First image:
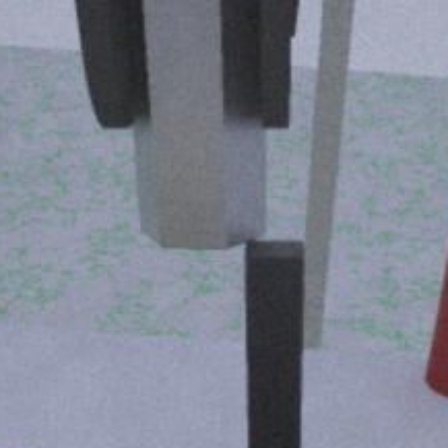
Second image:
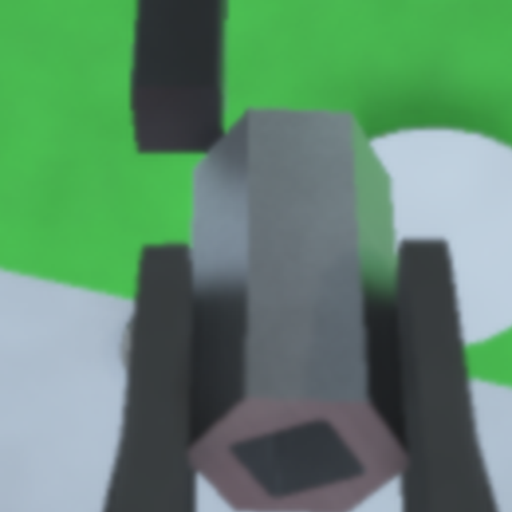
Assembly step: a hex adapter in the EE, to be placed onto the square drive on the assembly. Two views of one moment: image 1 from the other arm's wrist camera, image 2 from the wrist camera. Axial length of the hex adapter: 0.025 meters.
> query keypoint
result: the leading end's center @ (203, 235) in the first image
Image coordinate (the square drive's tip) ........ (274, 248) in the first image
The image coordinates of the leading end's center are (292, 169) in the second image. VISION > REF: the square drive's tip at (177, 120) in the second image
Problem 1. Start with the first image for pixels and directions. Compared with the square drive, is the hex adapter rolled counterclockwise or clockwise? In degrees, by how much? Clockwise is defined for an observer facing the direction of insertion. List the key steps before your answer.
Across its leading end, its midline runs from (150, 241) to (253, 229)
Matched to the square drive, that would run from (148, 235) to (258, 235)
So it's rolled about 25° counterclockwise
=> Counterclockwise, 25°

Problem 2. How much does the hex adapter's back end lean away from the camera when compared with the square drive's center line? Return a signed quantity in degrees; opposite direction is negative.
0

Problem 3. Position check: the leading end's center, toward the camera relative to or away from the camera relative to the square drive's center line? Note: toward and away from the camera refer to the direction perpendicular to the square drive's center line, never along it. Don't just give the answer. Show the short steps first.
The first image: leading end at (203, 235), square drive at (274, 248)
The second image: leading end at (292, 169), square drive at (177, 120)
Let g be the gap along the axis, d the offset away from the first image's camera, and s the offset to the right in the first image
s ≈ -7.8 mm
In the first image it looks 1.4 mm out along the axis: 0.97 g + 0.26 d + 0.01 s = 1.4
In the second image it looks 3.0 mm out along the axis: 0.69 g + 0.72 d + 0.1 s = 3.0
Solving: g = 0.2 mm, d = 5.1 mm
=> Away

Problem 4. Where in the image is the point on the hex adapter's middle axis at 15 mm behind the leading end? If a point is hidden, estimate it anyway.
(196, 87)

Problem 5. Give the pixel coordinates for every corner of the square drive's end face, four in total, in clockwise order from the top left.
(245, 240), (303, 240), (305, 256), (244, 256)

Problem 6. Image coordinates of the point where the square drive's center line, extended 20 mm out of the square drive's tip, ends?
(274, 35)

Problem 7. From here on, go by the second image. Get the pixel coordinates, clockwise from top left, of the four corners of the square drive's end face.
(128, 87), (220, 86), (225, 152), (136, 154)

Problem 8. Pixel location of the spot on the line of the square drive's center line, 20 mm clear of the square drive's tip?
(166, 344)

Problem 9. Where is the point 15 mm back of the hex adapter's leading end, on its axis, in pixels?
(295, 331)

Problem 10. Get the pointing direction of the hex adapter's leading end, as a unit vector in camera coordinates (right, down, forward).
[-0.01, -0.75, 0.66]

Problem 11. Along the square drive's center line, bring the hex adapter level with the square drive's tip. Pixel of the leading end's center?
(292, 168)

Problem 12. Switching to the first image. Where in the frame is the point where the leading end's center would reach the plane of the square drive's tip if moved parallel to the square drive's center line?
(203, 236)
